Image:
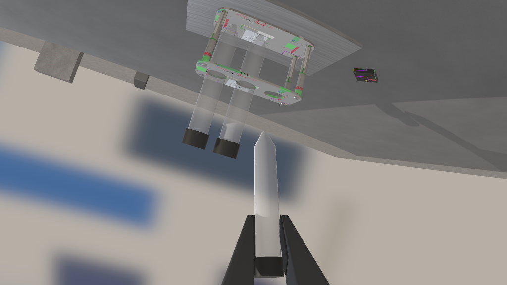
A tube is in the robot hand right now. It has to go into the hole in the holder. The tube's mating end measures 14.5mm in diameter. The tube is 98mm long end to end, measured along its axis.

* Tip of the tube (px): (264, 132)
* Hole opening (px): (274, 95)
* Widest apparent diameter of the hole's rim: 21 px
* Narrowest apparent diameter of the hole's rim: 6 px
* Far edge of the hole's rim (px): (273, 97)
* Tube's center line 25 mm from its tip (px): (265, 163)
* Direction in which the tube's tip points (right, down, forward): [0.00, -0.83, 0.56]
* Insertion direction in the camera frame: [0.28, -0.96, 0.09]
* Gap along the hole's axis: 30.4 mm
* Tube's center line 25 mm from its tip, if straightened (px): (254, 166)
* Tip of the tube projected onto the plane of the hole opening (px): (275, 93)

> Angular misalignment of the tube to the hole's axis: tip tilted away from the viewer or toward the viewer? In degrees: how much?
29 deg away

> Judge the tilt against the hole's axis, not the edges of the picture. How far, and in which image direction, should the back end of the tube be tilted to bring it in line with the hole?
14° to the left

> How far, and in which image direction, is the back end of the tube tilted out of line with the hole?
14° to the right

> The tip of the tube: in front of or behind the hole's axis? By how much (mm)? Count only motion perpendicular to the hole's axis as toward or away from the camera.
Hard to tell from this view: probably between 14.0 mm in front and 2.0 mm in front. I'd look again from closer, or from another side.
